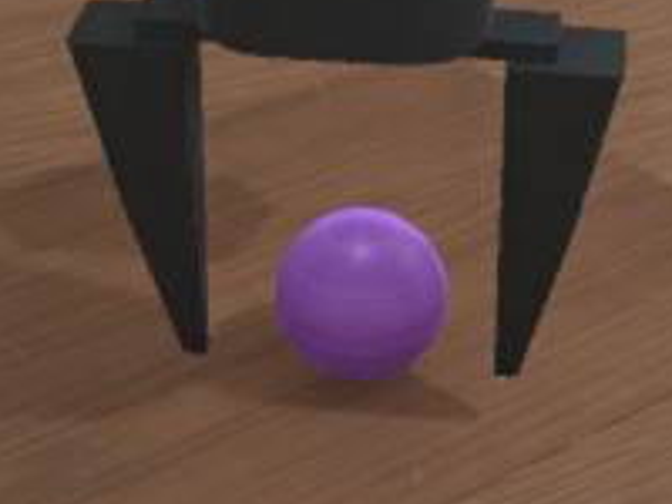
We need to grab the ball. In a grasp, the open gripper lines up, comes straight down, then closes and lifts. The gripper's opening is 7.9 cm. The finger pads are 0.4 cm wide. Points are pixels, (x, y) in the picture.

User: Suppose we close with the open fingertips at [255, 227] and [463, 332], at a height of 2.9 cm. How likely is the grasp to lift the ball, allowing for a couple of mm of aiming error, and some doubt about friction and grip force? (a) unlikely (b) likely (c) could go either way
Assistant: b
